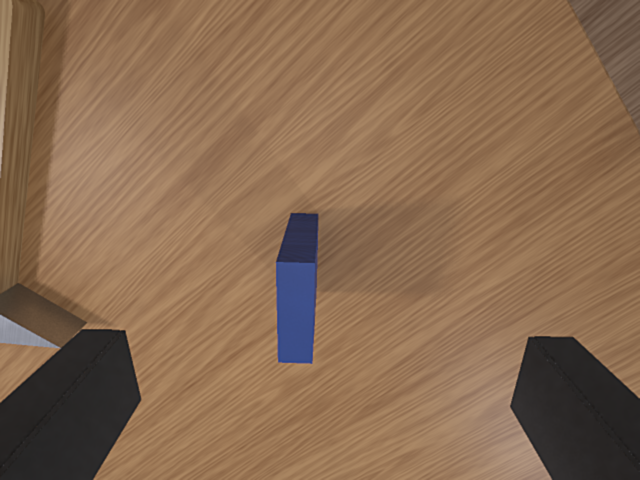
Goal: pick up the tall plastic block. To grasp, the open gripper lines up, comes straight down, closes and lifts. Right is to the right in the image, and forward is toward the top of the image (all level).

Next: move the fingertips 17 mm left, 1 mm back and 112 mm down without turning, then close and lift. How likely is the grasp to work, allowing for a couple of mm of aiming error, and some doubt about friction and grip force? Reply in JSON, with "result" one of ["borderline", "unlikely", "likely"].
{"result": "unlikely"}

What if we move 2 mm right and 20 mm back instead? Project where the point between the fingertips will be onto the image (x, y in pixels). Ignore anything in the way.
(333, 434)

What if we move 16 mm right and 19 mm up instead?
(415, 445)

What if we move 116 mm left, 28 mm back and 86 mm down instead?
(83, 286)

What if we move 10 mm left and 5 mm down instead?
(281, 354)

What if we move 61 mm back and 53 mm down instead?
(324, 395)
